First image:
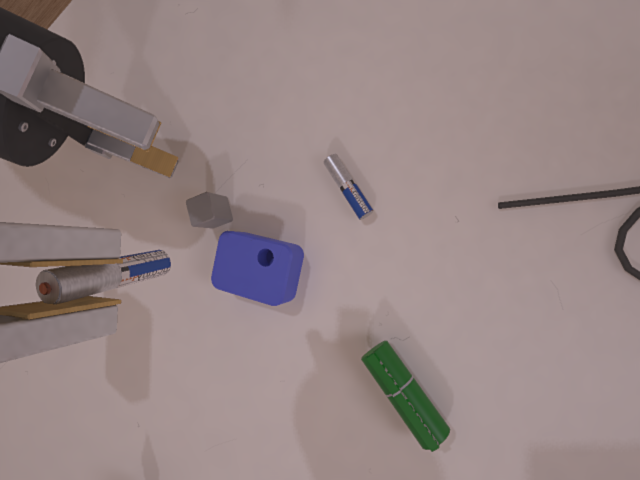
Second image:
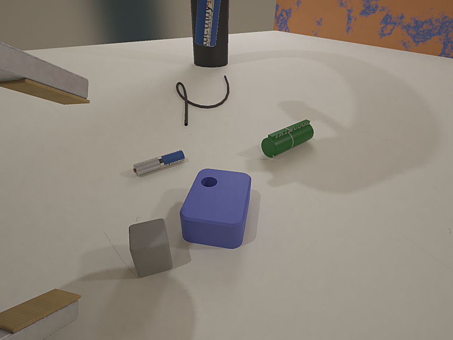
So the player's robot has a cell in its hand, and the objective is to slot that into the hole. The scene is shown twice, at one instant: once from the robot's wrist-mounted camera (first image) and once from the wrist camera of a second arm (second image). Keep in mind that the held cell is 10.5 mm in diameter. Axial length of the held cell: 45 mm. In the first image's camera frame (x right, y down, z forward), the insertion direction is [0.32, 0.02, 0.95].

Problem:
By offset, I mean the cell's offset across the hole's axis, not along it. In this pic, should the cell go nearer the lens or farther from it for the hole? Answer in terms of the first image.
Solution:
Nearer
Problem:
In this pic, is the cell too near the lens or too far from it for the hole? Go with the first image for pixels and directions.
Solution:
Too far
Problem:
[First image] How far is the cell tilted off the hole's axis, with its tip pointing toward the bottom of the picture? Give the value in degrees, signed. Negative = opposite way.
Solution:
-7.4
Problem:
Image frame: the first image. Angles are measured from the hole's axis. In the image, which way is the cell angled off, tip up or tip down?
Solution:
Tip up
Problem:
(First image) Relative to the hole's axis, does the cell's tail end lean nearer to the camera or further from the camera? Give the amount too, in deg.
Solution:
further, 0.4°
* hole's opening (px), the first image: (265, 257)
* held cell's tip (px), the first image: (160, 262)
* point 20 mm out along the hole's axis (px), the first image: (249, 258)
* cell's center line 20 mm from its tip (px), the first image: (118, 272)
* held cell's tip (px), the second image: (205, 44)
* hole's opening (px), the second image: (209, 181)
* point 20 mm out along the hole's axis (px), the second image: (208, 157)
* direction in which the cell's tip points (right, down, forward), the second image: [-0.15, 0.82, 0.56]
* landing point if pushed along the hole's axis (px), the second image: (209, 182)
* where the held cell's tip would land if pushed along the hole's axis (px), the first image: (263, 257)
